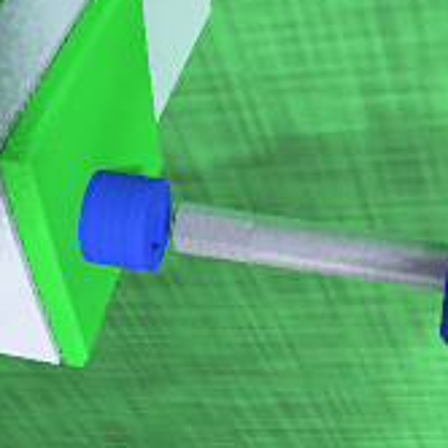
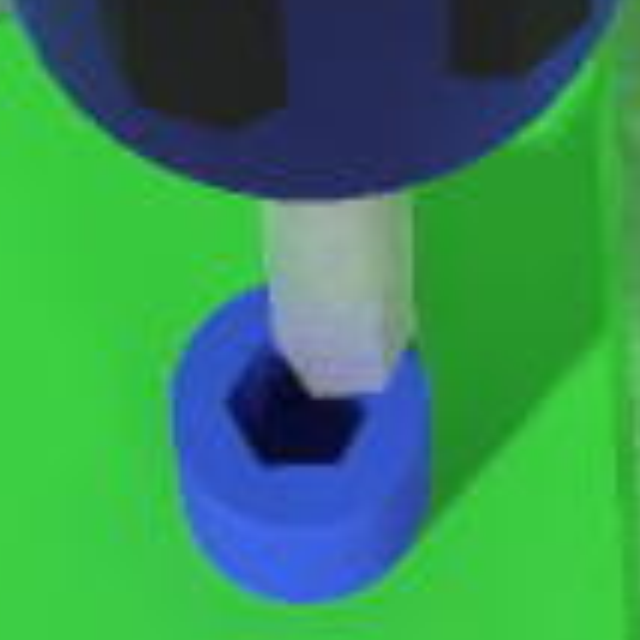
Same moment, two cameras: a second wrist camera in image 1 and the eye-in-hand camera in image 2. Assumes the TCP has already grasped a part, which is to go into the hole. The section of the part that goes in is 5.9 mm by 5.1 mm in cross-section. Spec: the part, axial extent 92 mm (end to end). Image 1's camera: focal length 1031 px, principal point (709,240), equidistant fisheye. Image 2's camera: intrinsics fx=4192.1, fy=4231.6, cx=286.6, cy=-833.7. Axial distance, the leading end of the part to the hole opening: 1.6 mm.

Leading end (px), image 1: (176,226)
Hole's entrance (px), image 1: (157,225)
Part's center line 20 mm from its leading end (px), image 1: (336,250)
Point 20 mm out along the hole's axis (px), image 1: (320,249)
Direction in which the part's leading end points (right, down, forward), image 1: [-0.96, -0.14, -0.23]
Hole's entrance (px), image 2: (299,401)
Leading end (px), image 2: (344,338)
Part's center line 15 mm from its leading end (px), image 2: (334,178)
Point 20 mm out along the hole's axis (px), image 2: (281,183)
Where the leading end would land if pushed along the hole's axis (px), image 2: (345,355)
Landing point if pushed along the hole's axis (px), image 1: (164,224)
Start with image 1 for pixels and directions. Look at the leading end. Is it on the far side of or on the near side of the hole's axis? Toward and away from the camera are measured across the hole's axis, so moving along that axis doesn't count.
Far side
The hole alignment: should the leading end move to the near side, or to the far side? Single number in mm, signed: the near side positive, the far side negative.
+3
